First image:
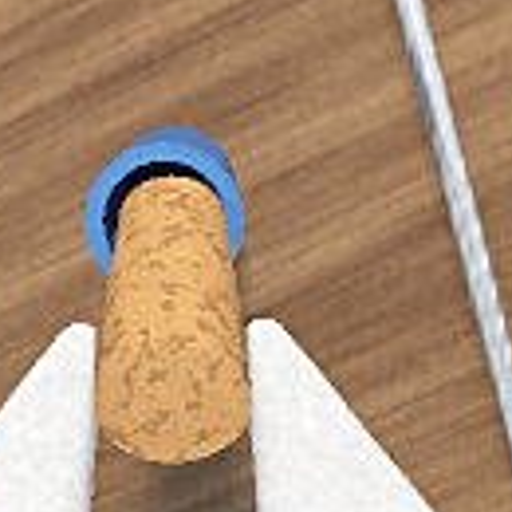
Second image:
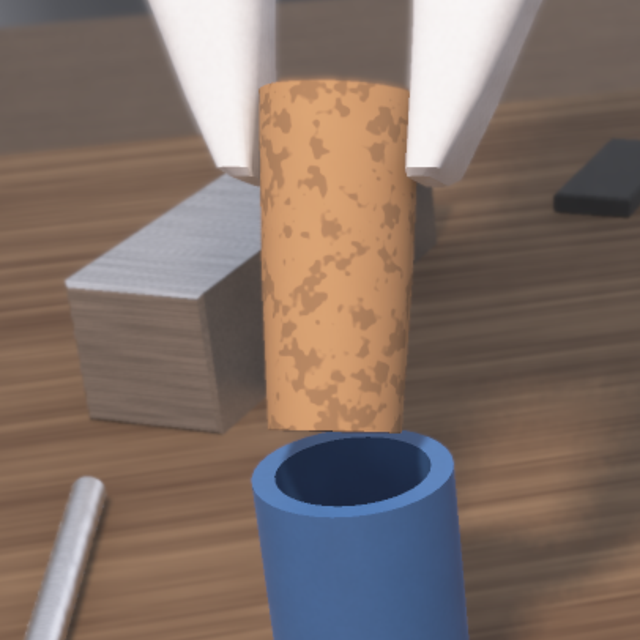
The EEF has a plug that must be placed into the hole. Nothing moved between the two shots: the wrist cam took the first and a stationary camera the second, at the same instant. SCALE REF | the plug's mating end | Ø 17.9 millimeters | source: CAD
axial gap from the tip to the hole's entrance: 5.5 mm
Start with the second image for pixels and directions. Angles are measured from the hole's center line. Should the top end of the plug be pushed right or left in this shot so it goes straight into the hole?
Left.
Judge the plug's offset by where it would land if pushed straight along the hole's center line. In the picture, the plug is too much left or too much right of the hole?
Too much left
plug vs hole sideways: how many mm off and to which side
1.6 mm, left
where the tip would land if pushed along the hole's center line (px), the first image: (173, 217)
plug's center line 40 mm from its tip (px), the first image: (173, 405)
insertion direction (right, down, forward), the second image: [0.02, 0.88, 0.47]
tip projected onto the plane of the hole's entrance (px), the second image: (340, 472)
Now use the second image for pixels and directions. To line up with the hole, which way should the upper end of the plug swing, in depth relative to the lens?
Toward the lens
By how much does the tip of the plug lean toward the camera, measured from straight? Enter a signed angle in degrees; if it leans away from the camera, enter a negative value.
25°
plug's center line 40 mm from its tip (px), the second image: (340, 95)
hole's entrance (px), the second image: (353, 470)
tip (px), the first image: (172, 221)
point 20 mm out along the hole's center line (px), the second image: (335, 317)
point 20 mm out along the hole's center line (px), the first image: (158, 240)
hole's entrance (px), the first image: (164, 221)
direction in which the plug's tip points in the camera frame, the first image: [-0.03, -0.57, 0.82]
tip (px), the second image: (335, 431)
